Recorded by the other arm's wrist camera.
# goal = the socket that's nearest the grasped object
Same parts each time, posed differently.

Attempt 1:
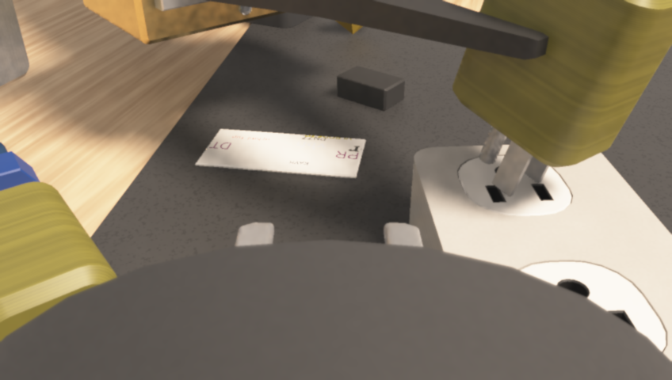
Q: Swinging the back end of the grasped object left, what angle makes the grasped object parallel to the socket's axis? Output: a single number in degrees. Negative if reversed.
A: +13

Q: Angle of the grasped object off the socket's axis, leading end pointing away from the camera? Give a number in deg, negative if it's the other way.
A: +4

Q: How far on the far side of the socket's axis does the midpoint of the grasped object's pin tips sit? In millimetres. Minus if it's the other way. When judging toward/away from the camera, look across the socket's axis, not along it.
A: +0.6
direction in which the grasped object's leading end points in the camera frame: [-0.19, 0.75, 0.64]

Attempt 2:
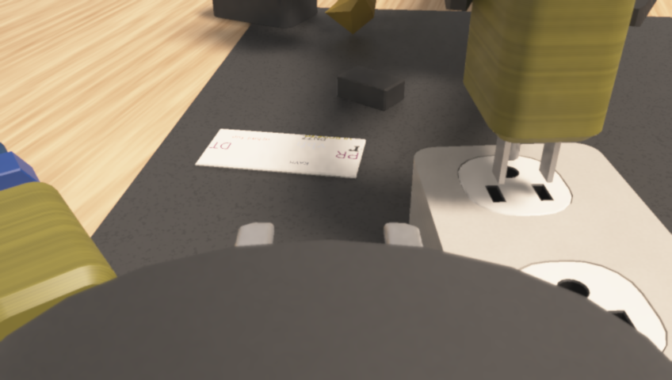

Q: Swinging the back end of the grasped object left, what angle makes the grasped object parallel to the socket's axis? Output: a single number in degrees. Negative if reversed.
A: 0

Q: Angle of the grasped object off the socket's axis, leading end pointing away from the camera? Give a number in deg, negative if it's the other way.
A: 0

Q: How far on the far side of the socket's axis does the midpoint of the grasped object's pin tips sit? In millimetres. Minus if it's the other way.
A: 0.0
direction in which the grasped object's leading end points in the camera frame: [0.01, 0.84, 0.54]

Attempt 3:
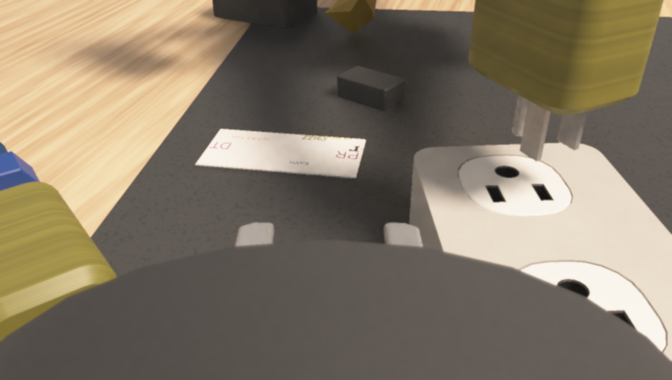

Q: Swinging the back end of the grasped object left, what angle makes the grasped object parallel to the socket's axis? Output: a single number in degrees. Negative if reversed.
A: 0

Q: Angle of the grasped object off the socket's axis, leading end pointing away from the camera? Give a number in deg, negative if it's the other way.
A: 0

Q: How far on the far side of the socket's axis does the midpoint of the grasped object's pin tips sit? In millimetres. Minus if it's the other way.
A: +2.4
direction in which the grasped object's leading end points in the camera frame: [0.01, 0.84, 0.54]

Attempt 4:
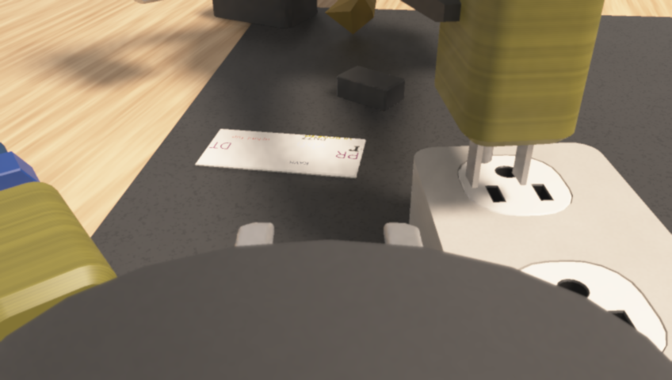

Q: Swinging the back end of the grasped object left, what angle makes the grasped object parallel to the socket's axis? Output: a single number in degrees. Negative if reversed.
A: 0

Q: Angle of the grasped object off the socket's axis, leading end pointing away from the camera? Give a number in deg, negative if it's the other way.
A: 0

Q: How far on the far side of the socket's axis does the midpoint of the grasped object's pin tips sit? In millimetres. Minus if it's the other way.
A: -4.8
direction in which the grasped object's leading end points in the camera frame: [0.00, 0.84, 0.54]

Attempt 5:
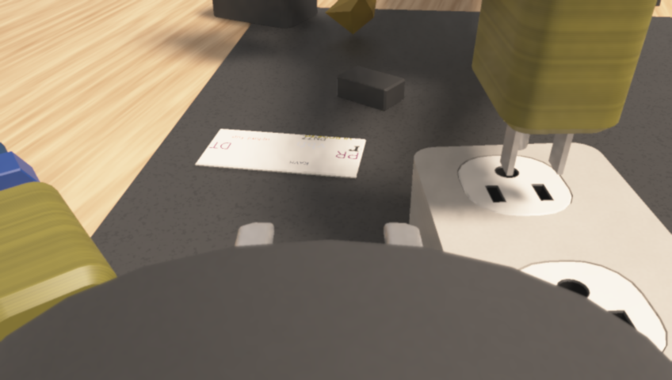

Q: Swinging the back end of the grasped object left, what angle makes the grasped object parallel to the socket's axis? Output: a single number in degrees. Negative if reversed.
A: +2

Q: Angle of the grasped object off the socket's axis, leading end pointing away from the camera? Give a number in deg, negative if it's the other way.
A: +2

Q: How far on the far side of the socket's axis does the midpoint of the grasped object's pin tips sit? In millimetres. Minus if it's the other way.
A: -4.3
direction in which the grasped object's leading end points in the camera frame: [-0.01, 0.82, 0.57]

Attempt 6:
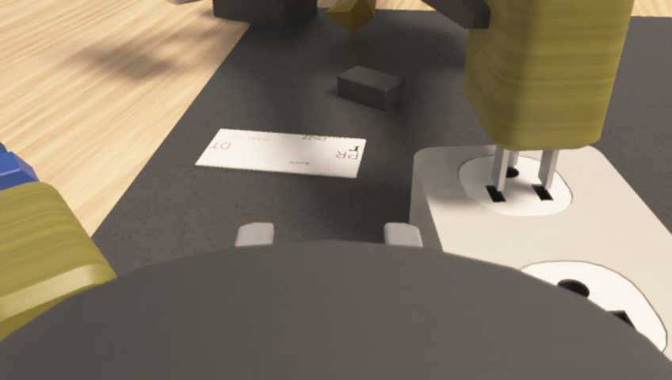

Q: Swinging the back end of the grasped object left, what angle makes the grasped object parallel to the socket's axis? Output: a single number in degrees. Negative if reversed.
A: 0

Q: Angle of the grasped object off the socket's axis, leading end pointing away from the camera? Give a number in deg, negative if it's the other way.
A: 0

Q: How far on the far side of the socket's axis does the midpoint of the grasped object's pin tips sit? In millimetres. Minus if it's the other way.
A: 0.0
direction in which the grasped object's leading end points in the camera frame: [0.01, 0.84, 0.54]

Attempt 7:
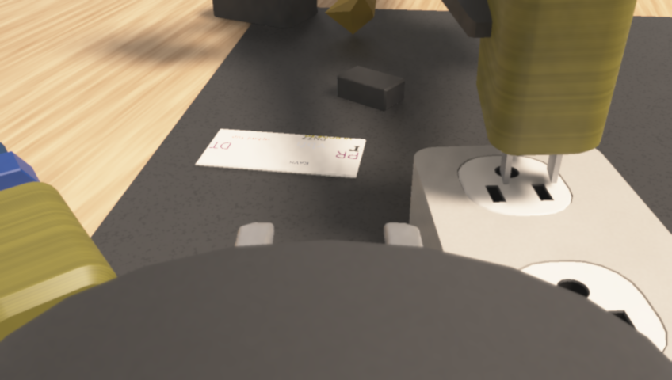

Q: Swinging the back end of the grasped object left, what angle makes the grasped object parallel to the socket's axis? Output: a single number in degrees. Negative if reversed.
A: -1

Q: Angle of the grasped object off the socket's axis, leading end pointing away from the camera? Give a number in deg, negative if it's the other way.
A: +9

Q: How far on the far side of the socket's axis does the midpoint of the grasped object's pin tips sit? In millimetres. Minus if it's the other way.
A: +7.4
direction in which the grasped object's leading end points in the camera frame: [0.08, 0.75, 0.66]

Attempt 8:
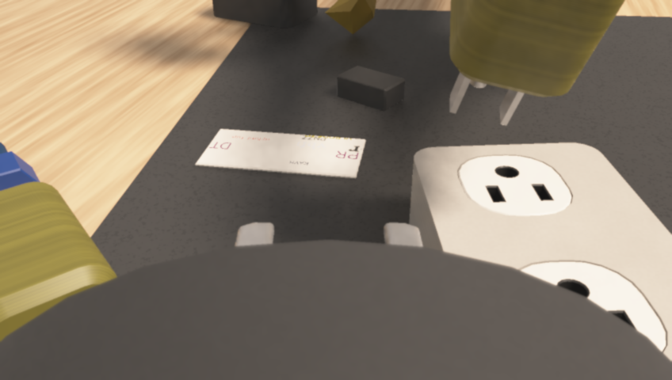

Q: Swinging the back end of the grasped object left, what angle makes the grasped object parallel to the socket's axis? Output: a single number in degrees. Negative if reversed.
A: +15

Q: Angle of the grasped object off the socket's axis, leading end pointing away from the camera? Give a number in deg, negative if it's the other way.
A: +13

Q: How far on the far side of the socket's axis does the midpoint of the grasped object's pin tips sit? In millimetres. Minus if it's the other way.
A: -5.5
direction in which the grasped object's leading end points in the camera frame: [-0.18, 0.63, 0.75]
